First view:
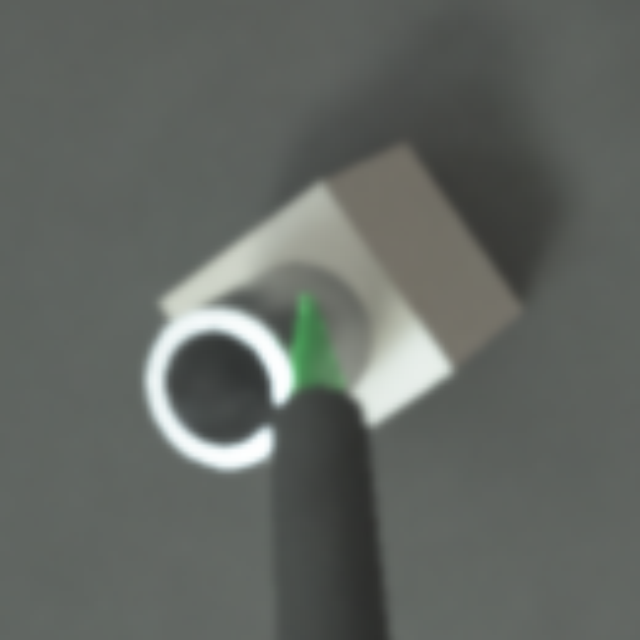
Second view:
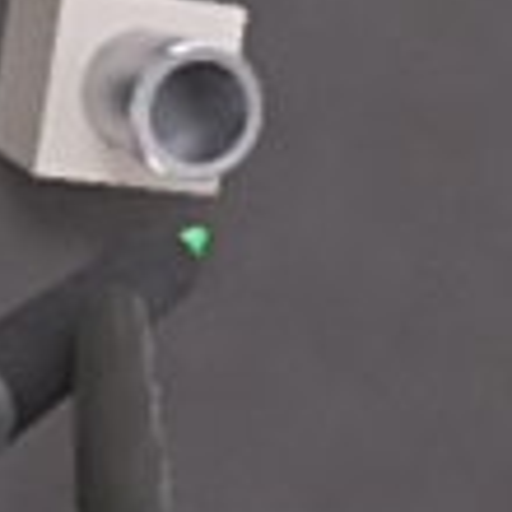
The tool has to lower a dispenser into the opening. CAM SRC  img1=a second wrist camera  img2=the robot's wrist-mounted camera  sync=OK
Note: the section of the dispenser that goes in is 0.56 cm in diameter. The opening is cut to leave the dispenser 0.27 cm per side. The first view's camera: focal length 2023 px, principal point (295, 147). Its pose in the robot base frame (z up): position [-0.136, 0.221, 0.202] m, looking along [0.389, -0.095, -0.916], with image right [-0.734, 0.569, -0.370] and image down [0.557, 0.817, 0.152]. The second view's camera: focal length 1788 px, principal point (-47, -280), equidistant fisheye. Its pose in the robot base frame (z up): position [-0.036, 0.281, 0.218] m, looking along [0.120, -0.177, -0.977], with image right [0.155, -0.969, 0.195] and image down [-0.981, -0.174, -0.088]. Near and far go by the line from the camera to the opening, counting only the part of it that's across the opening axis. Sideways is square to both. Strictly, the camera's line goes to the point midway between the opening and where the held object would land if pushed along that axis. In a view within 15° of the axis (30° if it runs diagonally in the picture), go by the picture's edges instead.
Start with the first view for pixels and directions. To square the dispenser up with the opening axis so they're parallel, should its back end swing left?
Yes
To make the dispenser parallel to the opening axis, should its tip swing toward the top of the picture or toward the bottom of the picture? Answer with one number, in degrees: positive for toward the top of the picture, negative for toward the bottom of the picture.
-22
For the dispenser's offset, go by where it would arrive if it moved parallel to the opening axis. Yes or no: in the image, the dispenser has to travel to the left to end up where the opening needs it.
Yes
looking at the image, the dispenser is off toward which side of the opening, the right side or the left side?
the right side
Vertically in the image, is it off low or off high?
High
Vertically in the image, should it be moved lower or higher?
Lower
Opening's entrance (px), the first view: (219, 389)
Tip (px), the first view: (309, 299)
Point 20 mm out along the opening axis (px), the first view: (116, 455)
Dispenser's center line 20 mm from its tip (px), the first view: (320, 452)
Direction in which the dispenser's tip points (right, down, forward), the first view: [-0.04, -0.52, 0.85]
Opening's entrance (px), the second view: (199, 112)
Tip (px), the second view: (198, 235)
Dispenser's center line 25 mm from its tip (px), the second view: (135, 283)
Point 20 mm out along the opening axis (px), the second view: (270, 138)
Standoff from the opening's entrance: 1.0 mm
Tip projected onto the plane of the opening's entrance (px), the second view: (195, 233)
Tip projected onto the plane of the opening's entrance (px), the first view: (313, 296)
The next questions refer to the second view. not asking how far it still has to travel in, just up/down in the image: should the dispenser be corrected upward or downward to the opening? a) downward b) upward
b
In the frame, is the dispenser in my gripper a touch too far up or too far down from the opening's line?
down
